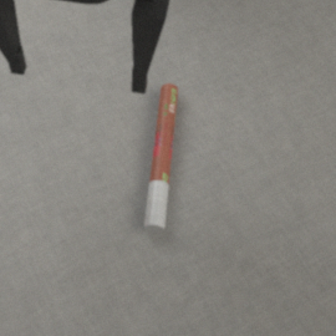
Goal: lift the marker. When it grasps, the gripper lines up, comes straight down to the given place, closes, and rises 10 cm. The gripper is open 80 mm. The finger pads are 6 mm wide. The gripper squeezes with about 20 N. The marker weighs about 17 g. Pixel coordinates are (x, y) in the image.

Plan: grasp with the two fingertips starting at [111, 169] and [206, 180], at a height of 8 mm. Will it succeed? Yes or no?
Yes
